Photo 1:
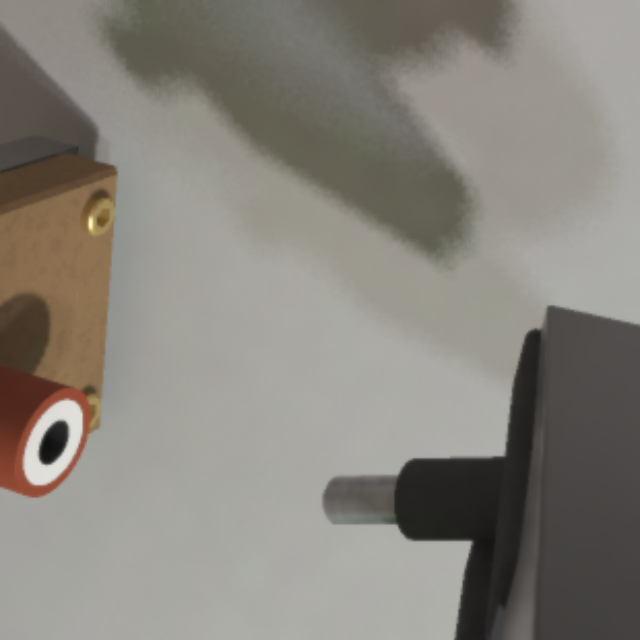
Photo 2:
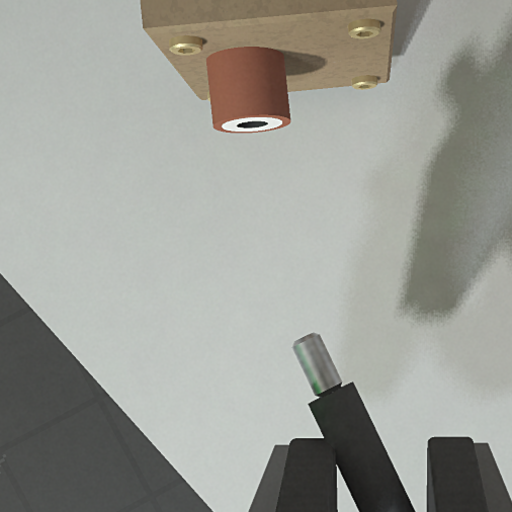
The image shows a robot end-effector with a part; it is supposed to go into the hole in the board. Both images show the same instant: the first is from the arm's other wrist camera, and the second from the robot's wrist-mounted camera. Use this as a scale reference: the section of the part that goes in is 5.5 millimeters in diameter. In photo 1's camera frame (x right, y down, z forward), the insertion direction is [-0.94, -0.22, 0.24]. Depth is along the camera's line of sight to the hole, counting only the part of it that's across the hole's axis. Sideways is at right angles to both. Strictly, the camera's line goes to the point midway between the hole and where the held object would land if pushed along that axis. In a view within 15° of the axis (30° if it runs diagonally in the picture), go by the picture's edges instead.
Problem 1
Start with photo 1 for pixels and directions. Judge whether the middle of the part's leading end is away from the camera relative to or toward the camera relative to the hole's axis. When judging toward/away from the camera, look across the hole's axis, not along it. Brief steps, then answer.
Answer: Photo 1: leading end at (331, 500), hole at (53, 442)
Photo 2: leading end at (303, 336), hole at (252, 124)
Let g be the gap along the axis, d the offset away from photo 1's camera, and s the offset downward in photo 1
s ≈ -3.5 mm
In photo 1 it looks 30.8 mm out along the axis: 0.85 g + 0.53 d + 0.01 s = 30.8
In photo 2 it looks 5.1 mm across the axis (right is positive): -0.46 d - 0.89 s = 5.1
Solving: g = 39.0 mm, d = -4.3 mm
So: Toward
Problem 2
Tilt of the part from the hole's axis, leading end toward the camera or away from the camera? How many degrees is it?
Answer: Away, 13°
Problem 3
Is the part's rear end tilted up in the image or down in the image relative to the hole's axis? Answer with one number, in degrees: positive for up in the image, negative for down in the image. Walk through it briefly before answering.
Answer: Leading end at (331, 500)
10 mm back along its center line: (406, 499)
If it were straight, that would be at (409, 525)
The difference has a component of 23.6 px up in the image
At about 9.2 px/mm, that's 23.6 / 9.2 = 2.6 mm
Its rear end leans asin(2.6 / 10) = 15° that way, so its leading end points down in the image
So: 15
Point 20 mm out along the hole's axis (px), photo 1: (192, 487)
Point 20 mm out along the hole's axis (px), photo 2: (263, 234)
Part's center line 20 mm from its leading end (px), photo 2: (352, 438)
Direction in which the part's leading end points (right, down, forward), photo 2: [-0.44, -0.90, 0.04]
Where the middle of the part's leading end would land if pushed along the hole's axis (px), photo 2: (280, 119)
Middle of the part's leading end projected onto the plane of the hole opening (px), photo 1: (46, 408)
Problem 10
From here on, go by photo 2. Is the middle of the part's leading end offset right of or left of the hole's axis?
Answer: Right
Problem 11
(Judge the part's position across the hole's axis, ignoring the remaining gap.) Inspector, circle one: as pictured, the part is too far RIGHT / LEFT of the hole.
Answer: Right
